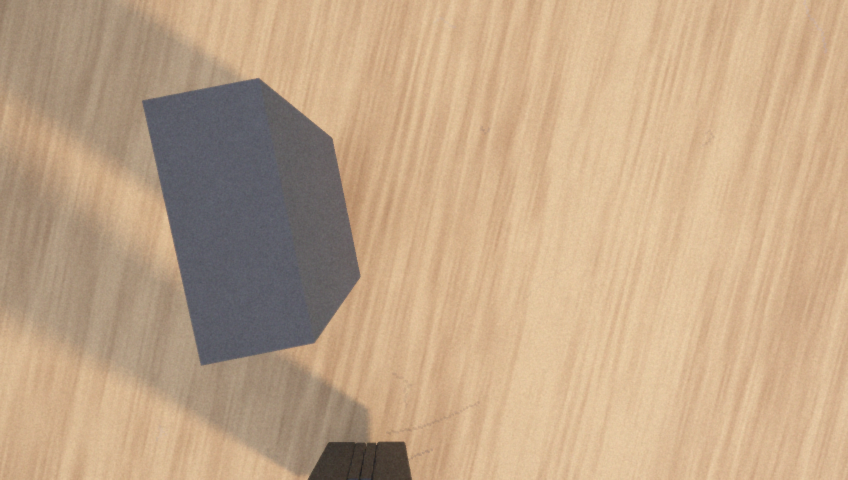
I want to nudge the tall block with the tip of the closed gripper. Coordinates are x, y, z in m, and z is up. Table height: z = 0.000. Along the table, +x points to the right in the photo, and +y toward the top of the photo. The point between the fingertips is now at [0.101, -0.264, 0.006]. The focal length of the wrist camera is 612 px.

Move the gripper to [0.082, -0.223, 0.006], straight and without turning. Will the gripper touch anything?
Yes
